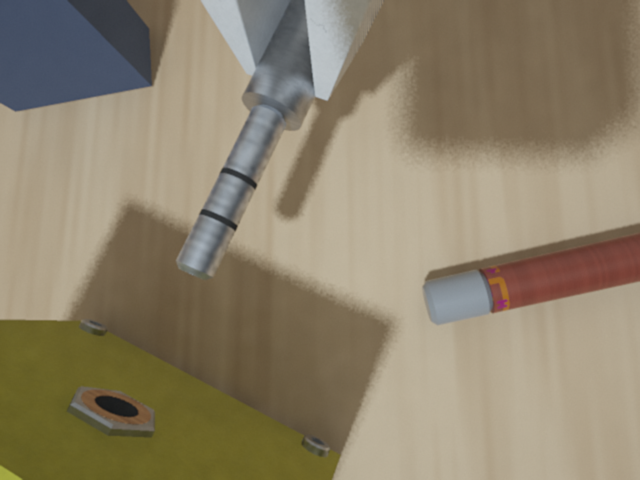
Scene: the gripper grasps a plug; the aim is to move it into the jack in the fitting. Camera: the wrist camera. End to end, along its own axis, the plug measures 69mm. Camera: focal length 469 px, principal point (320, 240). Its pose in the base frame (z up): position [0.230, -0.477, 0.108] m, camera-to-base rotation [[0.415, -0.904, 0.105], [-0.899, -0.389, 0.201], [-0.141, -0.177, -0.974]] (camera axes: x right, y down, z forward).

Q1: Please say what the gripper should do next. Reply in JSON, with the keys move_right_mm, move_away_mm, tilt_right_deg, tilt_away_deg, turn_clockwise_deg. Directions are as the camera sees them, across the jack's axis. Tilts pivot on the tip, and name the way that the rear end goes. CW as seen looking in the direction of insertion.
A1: {"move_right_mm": -1.5, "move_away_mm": -0.6, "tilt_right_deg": 0, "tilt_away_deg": -5, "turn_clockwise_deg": 0}
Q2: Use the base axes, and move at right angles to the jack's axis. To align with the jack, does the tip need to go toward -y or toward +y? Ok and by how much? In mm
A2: 1.1 mm +y
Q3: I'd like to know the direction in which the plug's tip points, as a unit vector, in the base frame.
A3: [-1.00, -0.03, 0.08]
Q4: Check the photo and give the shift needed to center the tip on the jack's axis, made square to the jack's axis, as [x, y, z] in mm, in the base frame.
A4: [0.0, 1.1, 1.2]
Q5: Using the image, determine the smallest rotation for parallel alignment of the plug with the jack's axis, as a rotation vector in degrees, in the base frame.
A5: [0, -4, -2]
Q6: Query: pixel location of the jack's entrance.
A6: (117, 406)
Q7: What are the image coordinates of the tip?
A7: (192, 274)
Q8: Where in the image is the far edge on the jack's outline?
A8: (120, 399)
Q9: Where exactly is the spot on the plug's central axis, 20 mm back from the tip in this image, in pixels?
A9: (246, 164)
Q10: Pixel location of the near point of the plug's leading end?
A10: (192, 274)
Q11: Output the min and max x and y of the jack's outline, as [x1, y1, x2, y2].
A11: [94, 395, 138, 417]
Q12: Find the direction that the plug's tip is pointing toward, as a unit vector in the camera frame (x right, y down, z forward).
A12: [-0.40, 0.90, -0.19]
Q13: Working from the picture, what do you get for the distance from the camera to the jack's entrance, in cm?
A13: 8.1 cm
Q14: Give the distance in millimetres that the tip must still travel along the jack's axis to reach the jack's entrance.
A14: 22.3 mm
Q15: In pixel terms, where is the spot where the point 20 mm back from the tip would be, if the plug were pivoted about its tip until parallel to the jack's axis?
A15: (246, 161)
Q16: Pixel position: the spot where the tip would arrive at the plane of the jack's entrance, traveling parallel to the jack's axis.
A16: (127, 408)
